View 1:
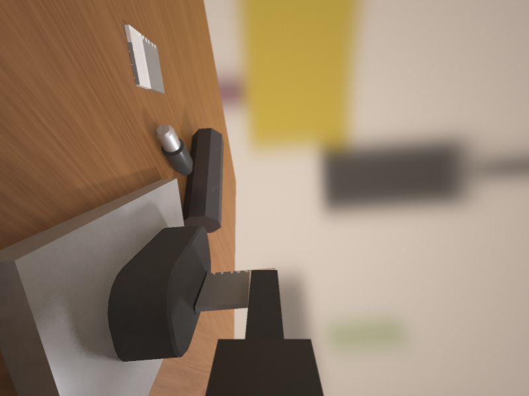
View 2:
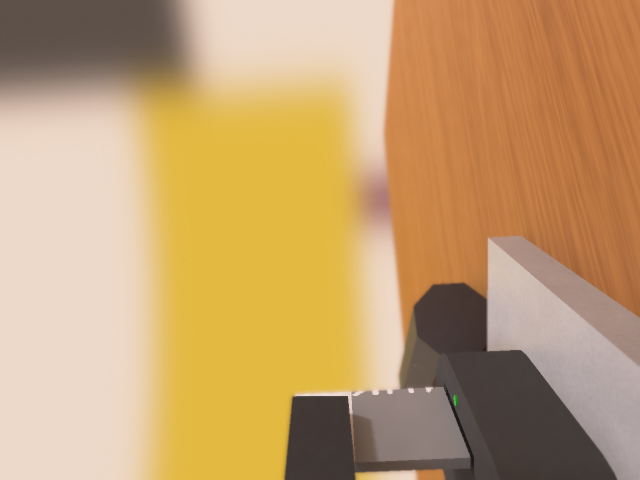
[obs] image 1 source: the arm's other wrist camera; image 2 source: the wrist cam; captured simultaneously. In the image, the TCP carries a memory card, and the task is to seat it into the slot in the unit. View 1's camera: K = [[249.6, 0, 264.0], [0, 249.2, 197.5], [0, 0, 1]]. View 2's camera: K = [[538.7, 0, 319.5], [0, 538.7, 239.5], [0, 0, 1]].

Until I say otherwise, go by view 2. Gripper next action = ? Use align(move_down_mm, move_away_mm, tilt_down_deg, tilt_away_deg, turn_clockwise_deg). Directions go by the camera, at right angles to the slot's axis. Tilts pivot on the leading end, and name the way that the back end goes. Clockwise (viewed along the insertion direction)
align(0.1, 0.4, 0, 0, 0)
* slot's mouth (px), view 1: [201, 289]
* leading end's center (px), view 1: [201, 290]
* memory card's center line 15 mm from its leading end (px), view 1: [237, 287]
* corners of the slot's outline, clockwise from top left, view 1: [206, 270], [207, 276], [194, 313], [193, 305]
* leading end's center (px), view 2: [456, 423]
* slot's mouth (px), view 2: [457, 423]
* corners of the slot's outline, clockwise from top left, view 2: [444, 383], [473, 457], [473, 474], [444, 397]
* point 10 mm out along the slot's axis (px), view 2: [405, 425]
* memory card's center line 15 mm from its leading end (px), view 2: [378, 426]
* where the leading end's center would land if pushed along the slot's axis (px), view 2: [457, 423]
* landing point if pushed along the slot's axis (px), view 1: [201, 290]
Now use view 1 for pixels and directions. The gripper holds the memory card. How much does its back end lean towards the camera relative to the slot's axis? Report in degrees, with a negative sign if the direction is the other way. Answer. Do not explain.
0
